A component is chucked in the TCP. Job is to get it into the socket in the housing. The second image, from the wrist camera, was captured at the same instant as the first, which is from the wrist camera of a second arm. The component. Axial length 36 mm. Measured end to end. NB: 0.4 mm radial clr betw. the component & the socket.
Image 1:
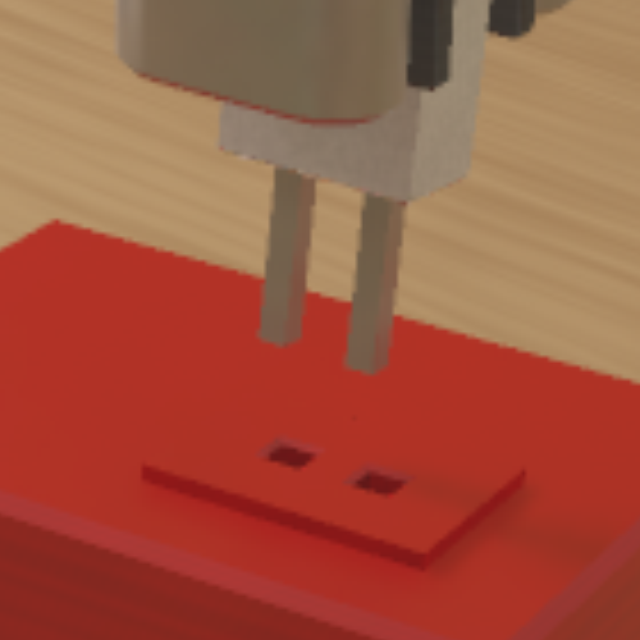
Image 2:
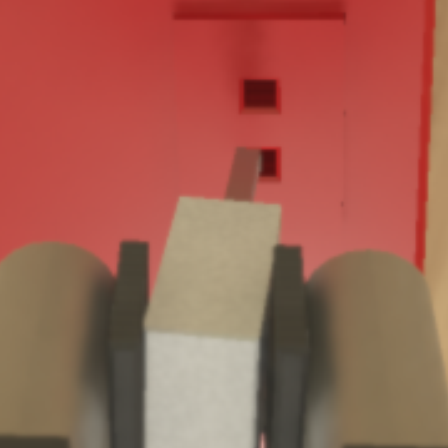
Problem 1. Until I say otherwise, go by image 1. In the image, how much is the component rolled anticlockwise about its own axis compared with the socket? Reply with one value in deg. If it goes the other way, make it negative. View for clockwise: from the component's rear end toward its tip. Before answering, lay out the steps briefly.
Across its tip, its midline runs from [266, 334] to [379, 370]
Matched to the socket, that would run from [265, 335] to [381, 369]
So it's rolled about 3° clockwise
=> -3
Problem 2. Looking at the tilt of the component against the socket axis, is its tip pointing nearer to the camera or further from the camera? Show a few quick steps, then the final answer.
If it were straight, the component would be seen about 65° from end-on
It's seen about 69° from end-on
Its rear end leans 69 - 65 = 4° further from the camera, so its tip points nearer to the camera
=> nearer
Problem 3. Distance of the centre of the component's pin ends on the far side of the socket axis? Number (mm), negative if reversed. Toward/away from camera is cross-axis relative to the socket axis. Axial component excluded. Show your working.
Image 1: tip at [322, 352], socket at [334, 465]
Image 2: tip at [246, 193], socket at [260, 131]
Let g be the gap along the axis, d the offset away from image 1's camera, and s the offset to the right in image 1
s ≈ -1.5 mm
In image 1 it looks 8.8 mm out along the axis: 0.89 g + 0.46 d = 8.8
In image 2 it looks -1.0 mm across the axis (right is positive): -0.86 d - 0.51 s = -1.0
Solving: g = 8.8 mm, d = 2.1 mm
=> 2.1
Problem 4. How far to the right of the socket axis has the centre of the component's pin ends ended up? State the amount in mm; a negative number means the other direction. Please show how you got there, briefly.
Tip at [322, 352], socket at [334, 465]
Gap along the axis ≈ 8.8 mm
Pushed straight in, it lands at [316, 452]
Its miss has a component of 18.5 px to the left
Scale that way ≈ 12.65 px/mm
Offset = 18.5 / 12.65 = 1.5 mm
=> -1.5
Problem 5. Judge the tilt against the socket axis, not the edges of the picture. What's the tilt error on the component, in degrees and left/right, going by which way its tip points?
2° left
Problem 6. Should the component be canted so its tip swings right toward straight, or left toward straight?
Right
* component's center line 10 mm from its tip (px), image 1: [335, 231]
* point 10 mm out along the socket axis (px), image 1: [341, 351]
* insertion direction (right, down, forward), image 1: [-0.03, 0.88, 0.47]
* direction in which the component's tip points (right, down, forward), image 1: [-0.08, 0.91, 0.42]
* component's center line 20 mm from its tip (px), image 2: [222, 308]
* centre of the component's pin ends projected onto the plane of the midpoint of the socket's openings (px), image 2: [249, 150]
